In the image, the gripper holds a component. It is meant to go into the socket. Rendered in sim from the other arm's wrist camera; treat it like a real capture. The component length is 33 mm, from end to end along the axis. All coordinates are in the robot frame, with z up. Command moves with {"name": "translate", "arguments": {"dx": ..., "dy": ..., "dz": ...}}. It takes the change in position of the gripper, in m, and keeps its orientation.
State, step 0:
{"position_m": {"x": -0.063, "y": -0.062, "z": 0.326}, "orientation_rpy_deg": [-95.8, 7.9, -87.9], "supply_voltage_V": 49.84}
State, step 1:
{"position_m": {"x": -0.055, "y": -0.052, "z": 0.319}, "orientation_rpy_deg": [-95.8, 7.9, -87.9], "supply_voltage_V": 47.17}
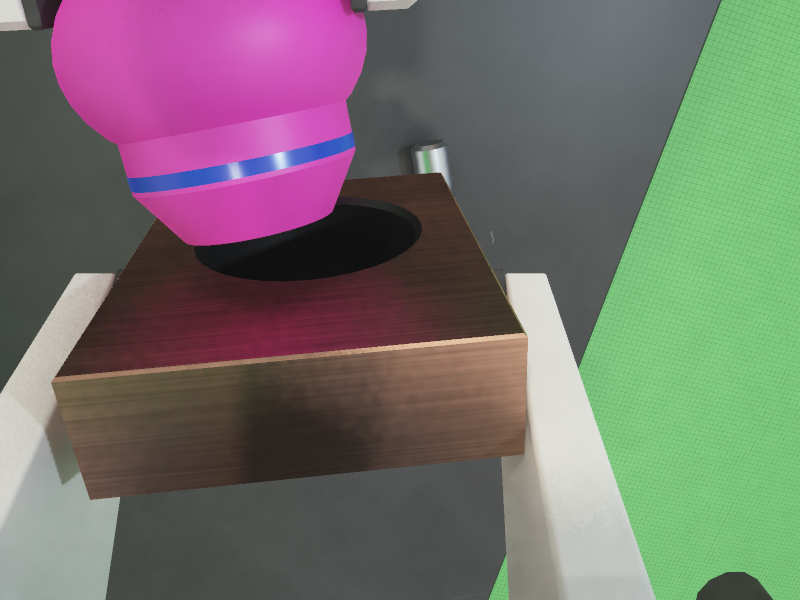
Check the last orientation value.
[-95.8, 7.9, -87.9]

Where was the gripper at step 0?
{"x": -0.063, "y": -0.062, "z": 0.326}

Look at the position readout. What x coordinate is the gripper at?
-0.055

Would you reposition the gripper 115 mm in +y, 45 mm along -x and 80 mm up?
{"name": "translate", "arguments": {"dx": -0.045, "dy": 0.115, "dz": 0.080}}
